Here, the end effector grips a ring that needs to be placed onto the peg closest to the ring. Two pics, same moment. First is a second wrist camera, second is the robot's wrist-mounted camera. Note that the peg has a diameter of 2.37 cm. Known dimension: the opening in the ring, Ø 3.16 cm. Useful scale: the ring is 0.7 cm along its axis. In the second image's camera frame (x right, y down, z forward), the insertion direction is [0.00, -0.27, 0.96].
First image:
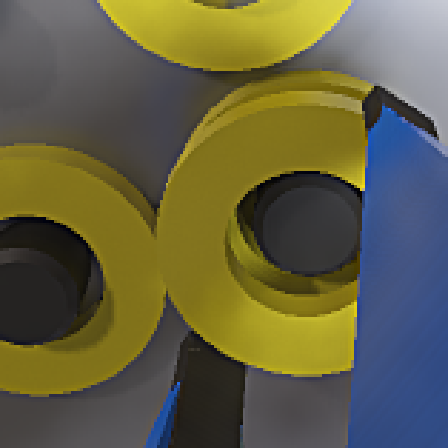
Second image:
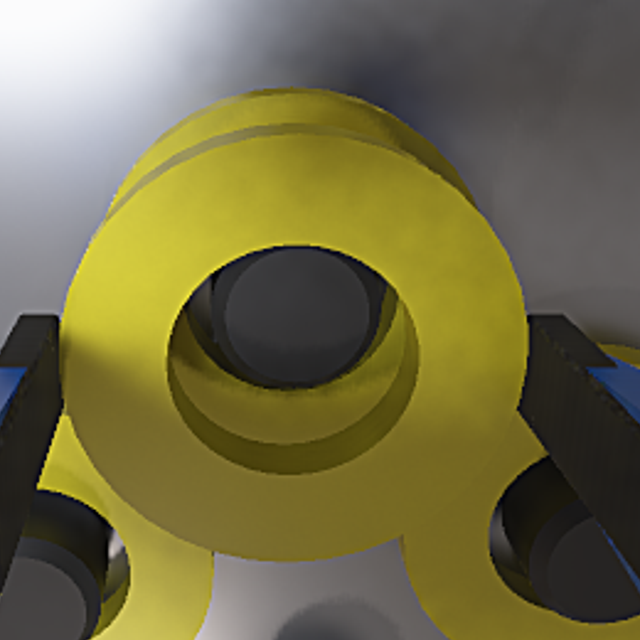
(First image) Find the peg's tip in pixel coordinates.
(309, 230)

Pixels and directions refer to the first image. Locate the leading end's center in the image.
(306, 226)

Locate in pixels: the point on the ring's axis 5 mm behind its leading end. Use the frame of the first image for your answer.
(305, 239)

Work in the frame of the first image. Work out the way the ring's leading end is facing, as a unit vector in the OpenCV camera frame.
[0.01, -0.26, 0.96]

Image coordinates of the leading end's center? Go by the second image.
(287, 339)

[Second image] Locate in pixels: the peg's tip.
(297, 316)

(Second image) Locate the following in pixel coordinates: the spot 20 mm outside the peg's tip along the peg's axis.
(316, 386)

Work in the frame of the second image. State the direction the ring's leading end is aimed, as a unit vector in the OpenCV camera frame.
[0.00, -0.27, 0.96]

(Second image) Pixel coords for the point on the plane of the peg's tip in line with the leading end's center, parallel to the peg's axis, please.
(285, 330)

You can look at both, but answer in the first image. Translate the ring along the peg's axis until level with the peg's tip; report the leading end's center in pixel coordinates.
(306, 219)

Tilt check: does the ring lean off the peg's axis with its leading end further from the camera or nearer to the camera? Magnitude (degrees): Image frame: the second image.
0°

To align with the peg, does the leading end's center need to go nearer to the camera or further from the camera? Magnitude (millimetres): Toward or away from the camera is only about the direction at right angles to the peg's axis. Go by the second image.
Nearer, 1.6 mm

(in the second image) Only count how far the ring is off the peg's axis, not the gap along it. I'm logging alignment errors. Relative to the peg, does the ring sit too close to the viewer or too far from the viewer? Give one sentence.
It sits too far from the viewer.
